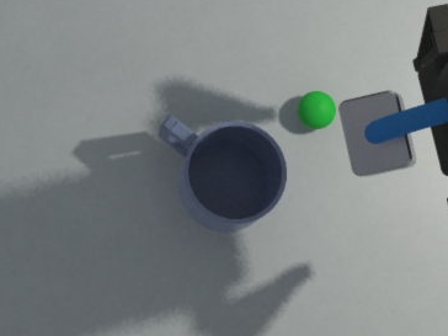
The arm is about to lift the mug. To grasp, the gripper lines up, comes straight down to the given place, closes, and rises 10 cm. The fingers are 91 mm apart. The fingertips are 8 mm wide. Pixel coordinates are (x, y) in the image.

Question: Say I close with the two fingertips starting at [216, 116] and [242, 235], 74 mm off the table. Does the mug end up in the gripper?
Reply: Yes.
